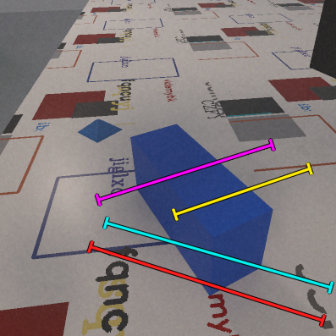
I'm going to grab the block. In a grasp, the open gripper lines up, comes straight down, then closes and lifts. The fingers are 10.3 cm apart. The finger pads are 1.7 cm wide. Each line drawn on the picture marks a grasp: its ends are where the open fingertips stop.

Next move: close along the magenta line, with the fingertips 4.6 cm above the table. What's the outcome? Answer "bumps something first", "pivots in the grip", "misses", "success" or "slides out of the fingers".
misses
